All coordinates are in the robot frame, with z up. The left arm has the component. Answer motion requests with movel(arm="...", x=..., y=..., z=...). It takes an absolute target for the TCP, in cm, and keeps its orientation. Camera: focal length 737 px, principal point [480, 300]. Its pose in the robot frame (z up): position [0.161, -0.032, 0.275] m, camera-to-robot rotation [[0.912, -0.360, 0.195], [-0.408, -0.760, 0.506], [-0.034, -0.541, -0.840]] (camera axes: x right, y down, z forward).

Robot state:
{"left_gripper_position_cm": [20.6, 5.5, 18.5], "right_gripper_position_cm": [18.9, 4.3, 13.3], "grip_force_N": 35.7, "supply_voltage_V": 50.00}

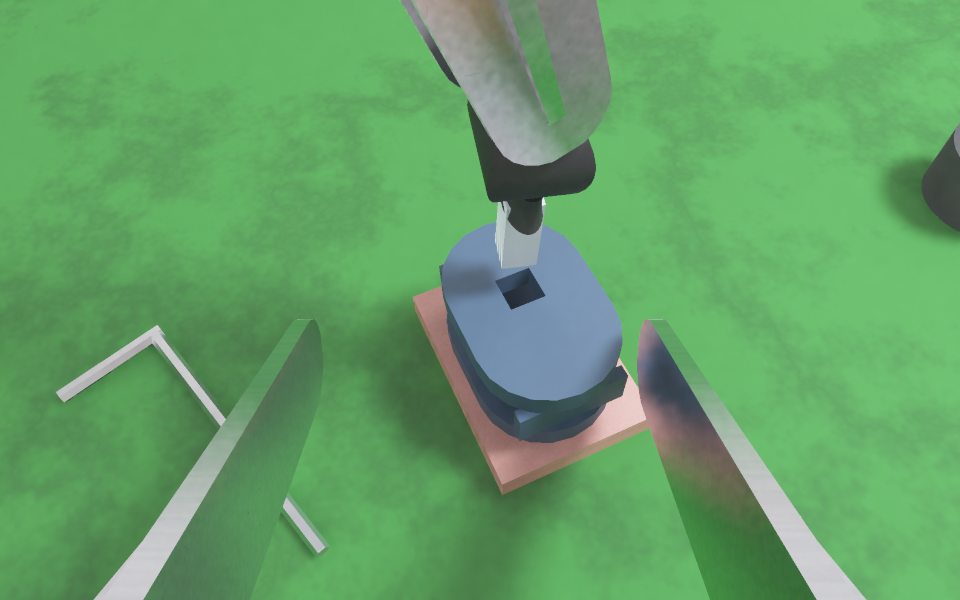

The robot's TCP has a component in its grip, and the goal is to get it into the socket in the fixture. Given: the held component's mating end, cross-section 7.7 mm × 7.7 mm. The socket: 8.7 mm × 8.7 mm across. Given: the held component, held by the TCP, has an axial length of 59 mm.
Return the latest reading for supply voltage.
50.00 V
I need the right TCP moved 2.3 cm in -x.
movel(arm="right", x=16.6, y=4.3, z=13.3)
